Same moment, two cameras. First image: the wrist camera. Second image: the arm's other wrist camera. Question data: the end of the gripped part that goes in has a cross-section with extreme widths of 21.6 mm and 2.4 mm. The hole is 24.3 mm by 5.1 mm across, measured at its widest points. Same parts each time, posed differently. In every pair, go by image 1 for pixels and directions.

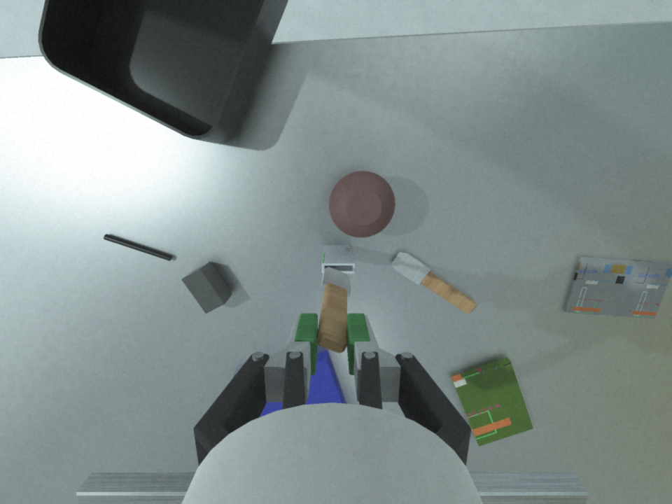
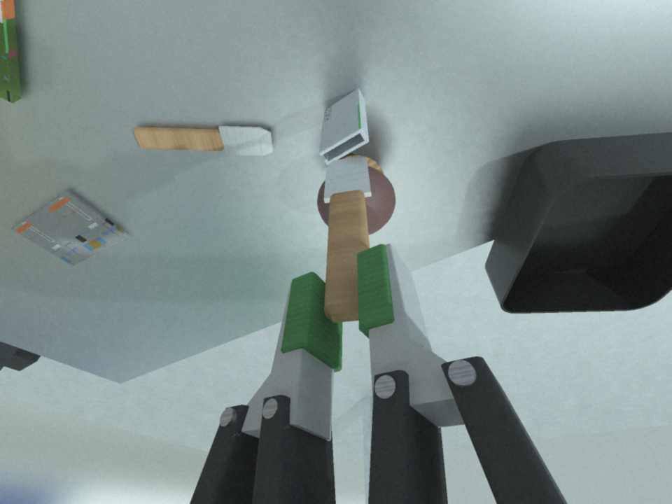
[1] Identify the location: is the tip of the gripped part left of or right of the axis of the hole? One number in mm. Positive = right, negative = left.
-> -1.1
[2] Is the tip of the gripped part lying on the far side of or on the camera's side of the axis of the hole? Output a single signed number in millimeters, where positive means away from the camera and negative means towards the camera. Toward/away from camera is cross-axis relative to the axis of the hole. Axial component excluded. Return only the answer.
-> -1.7
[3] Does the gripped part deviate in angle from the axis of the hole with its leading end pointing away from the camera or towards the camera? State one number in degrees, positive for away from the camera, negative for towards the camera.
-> -2
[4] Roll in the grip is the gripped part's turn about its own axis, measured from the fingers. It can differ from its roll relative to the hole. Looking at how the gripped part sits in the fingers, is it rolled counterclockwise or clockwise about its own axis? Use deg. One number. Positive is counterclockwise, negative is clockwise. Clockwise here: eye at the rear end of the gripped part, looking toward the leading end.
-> -22
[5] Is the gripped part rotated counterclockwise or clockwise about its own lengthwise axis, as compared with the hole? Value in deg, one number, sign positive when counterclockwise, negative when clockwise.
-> -22
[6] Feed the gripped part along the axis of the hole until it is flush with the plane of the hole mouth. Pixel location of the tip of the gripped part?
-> (337, 266)
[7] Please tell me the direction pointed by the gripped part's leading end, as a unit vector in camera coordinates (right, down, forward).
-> [0.04, -0.31, 0.95]

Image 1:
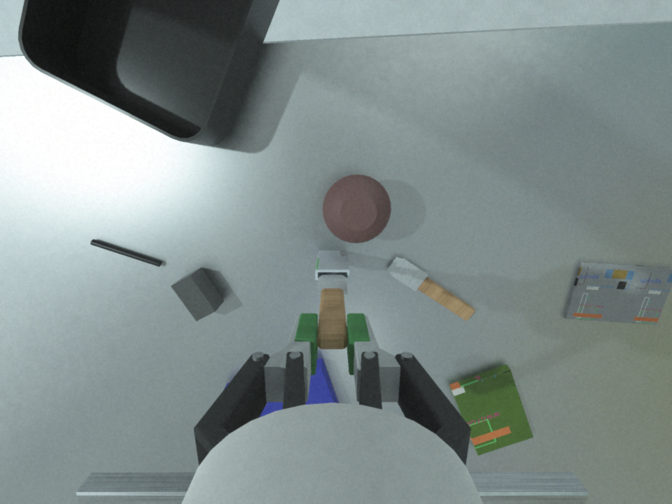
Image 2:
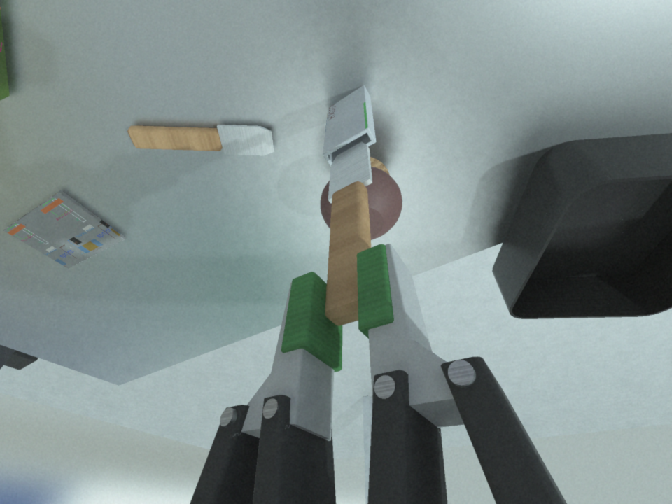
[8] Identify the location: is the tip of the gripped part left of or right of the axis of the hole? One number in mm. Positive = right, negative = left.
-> -0.2
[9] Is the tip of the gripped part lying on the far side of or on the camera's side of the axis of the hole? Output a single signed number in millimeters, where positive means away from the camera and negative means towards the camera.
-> -0.3
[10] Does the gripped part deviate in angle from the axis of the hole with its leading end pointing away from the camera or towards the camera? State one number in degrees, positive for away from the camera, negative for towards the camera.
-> 0
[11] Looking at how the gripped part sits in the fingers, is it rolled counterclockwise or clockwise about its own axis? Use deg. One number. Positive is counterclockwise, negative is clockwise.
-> 0
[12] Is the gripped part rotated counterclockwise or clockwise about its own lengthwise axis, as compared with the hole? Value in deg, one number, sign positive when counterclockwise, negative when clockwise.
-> 0
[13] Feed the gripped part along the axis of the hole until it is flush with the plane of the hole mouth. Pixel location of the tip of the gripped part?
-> (332, 275)
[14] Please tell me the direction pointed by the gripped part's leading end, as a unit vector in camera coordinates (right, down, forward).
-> [0.00, -0.26, 0.96]

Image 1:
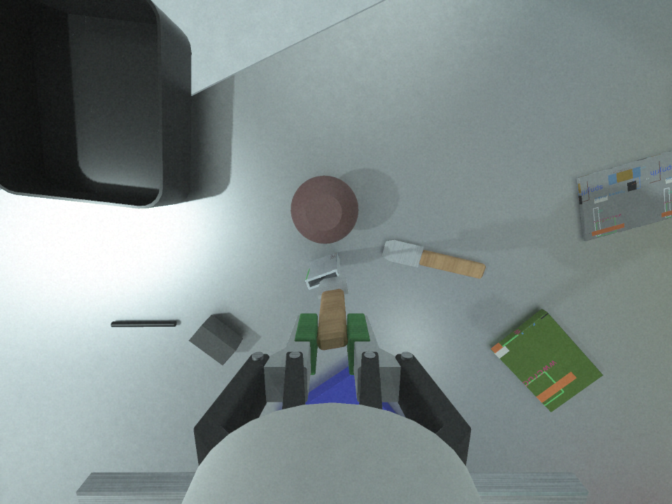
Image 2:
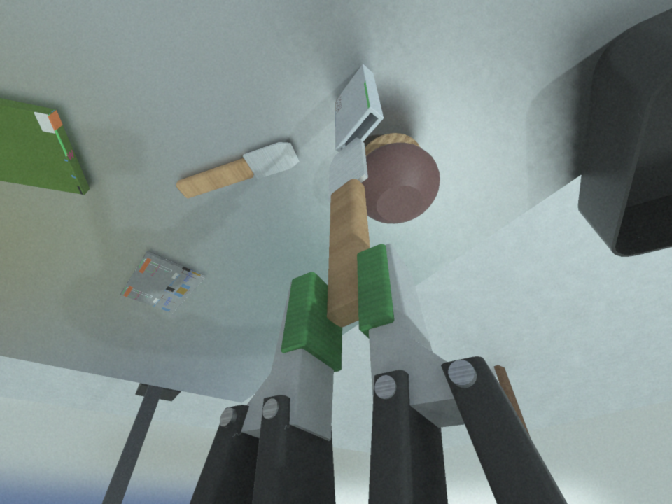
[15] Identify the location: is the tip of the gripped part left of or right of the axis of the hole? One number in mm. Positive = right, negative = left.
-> 8.5
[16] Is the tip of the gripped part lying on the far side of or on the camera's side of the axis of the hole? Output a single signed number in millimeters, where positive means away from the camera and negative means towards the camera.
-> -2.8
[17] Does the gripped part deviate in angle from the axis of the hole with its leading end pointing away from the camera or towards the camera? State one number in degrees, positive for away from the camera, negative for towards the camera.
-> -1
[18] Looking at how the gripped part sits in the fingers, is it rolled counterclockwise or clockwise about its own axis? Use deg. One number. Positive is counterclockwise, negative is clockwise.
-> 11
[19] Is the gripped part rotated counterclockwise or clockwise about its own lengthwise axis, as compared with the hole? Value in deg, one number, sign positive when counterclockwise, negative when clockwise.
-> -10
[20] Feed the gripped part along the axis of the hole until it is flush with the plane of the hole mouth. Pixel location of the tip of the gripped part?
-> (333, 277)
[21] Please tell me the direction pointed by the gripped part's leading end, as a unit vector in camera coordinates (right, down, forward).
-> [0.01, -0.24, 0.97]

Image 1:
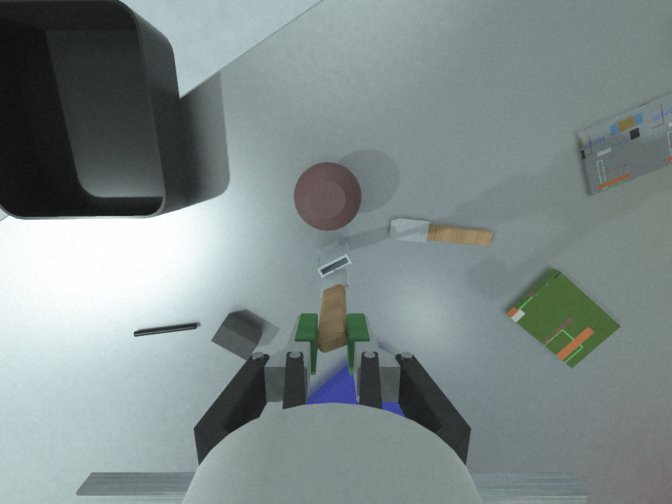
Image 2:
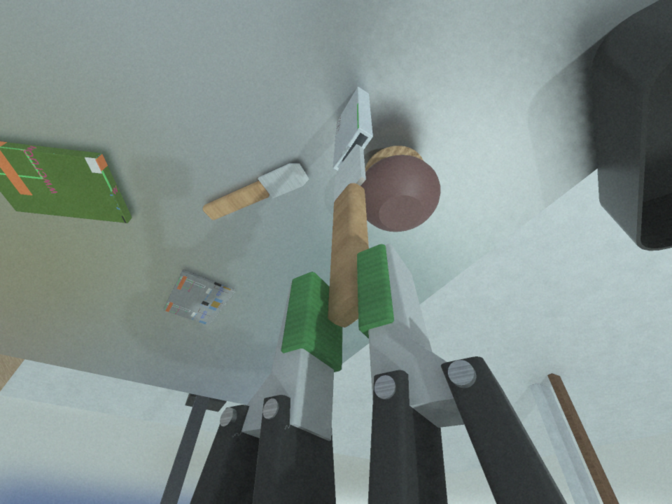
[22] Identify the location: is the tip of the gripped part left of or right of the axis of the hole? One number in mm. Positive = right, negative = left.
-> 0.3
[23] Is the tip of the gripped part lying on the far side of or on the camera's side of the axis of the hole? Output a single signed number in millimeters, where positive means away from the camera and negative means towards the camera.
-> 2.8
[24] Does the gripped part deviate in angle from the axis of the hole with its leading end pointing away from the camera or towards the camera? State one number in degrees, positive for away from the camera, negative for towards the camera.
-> -1
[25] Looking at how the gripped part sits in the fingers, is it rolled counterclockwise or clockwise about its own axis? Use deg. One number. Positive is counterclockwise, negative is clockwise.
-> 24
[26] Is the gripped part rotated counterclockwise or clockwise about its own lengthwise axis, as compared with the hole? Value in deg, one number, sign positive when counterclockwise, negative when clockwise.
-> -4
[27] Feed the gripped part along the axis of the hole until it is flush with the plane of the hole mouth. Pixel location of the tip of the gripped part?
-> (334, 269)
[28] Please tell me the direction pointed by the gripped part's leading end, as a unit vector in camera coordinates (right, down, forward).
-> [0.02, -0.30, 0.96]

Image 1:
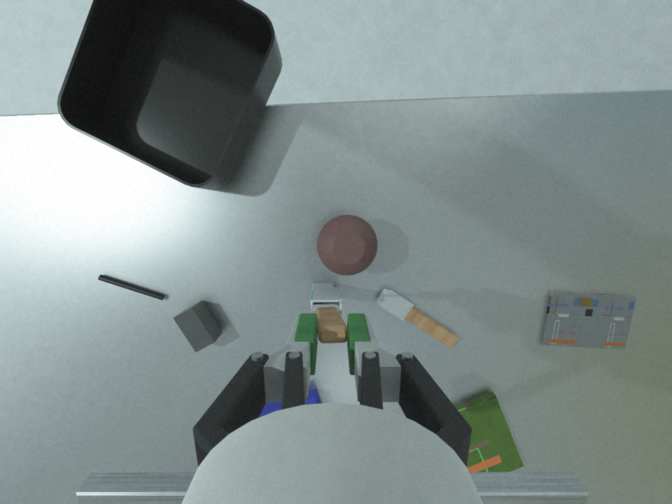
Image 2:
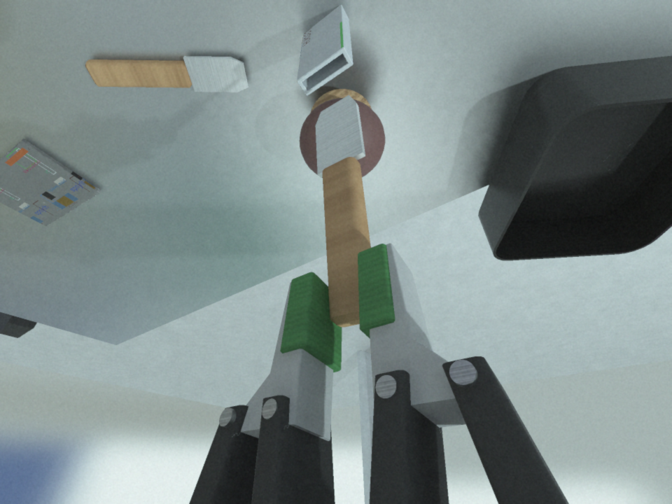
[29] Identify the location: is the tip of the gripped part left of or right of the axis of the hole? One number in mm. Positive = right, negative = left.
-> -1.9
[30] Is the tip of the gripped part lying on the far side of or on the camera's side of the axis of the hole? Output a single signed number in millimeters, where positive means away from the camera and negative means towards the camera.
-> -6.8
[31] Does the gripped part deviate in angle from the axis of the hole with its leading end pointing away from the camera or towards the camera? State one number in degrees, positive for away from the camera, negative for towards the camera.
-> 9
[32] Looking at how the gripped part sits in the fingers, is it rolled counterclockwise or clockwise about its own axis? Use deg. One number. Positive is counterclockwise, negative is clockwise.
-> 1
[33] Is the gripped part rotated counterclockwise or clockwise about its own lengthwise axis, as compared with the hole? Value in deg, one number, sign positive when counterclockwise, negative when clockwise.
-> 0
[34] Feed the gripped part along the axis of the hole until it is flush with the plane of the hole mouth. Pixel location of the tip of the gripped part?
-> (324, 297)
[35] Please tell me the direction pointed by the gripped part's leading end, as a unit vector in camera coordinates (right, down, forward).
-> [-0.07, 0.02, 1.00]

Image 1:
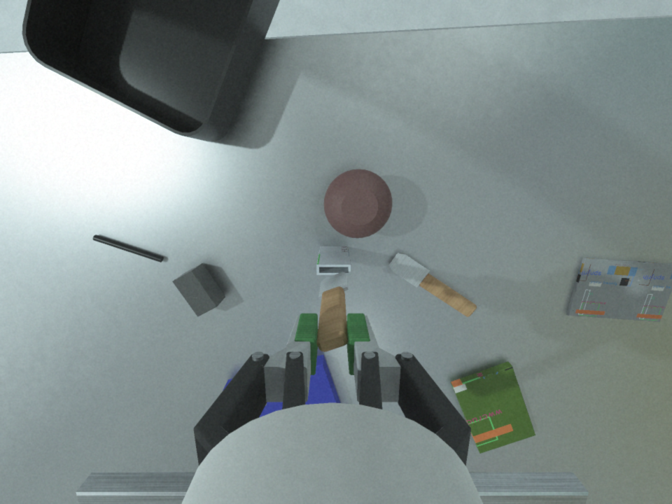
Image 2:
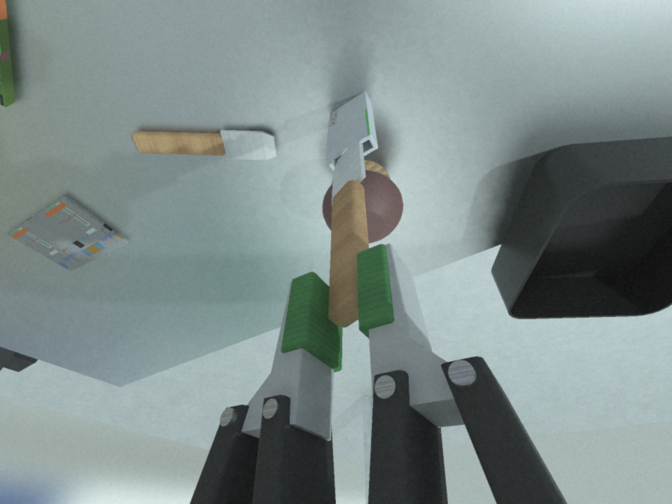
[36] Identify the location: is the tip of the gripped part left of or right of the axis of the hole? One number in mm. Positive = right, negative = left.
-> 0.2
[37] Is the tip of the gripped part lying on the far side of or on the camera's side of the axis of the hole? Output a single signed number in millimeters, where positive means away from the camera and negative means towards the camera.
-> 4.2
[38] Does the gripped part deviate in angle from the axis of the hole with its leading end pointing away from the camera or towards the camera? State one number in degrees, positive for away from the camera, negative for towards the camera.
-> 0
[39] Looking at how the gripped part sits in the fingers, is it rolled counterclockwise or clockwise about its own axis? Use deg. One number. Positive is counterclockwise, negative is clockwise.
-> 21
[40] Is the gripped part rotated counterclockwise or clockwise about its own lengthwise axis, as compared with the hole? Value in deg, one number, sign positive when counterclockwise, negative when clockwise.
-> 21
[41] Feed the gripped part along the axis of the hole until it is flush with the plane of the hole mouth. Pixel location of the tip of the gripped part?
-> (334, 274)
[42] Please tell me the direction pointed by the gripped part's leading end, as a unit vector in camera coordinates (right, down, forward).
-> [0.01, -0.26, 0.96]
